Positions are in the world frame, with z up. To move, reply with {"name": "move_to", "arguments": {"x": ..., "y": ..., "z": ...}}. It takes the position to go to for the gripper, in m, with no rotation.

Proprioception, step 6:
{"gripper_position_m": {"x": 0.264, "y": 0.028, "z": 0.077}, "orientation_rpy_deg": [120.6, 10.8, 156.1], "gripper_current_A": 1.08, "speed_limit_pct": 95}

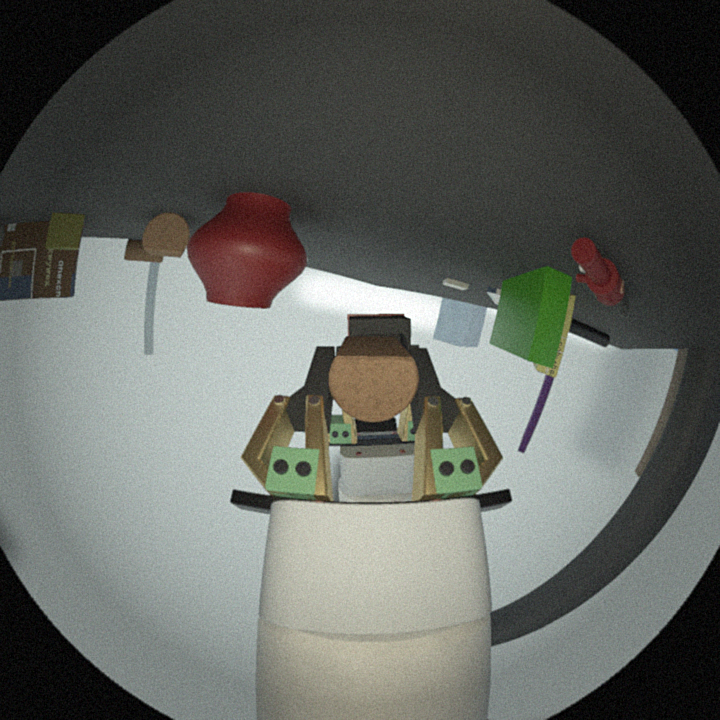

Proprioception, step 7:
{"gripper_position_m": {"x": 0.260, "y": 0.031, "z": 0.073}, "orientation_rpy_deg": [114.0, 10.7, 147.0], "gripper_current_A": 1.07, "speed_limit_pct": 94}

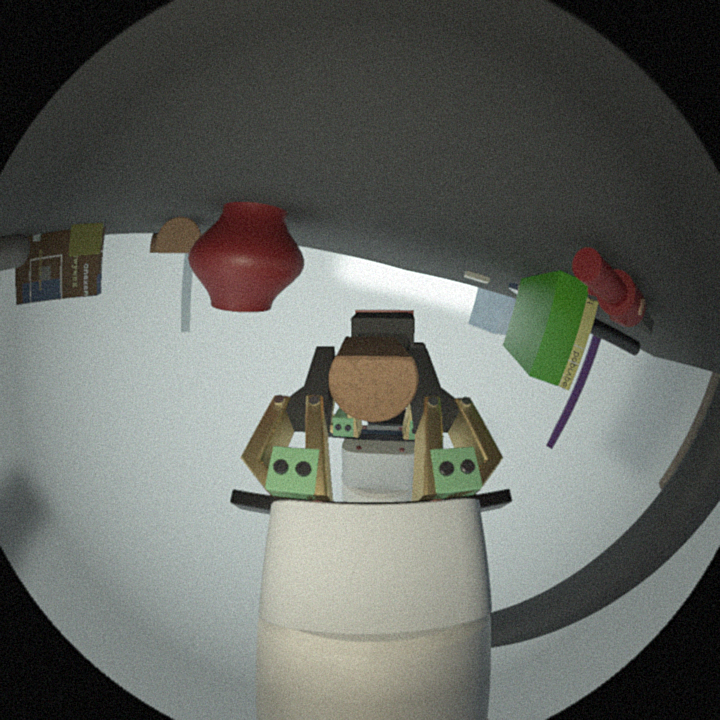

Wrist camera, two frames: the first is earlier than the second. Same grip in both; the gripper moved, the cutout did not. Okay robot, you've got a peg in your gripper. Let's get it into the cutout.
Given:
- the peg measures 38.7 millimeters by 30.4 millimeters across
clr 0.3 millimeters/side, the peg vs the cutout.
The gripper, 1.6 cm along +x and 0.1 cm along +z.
{"name": "move_to", "arguments": {"x": 0.276, "y": 0.031, "z": 0.074}}

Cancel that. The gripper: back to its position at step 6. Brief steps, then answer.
Now at {"x": 0.260, "y": 0.031, "z": 0.073}
Move by {"x": 0.004, "y": -0.003, "z": 0.004}
x: 0.260 + 0.004 = 0.264
y: 0.031 - 0.003 = 0.028
z: 0.073 + 0.004 = 0.077
So: {"name": "move_to", "arguments": {"x": 0.264, "y": 0.028, "z": 0.077}}
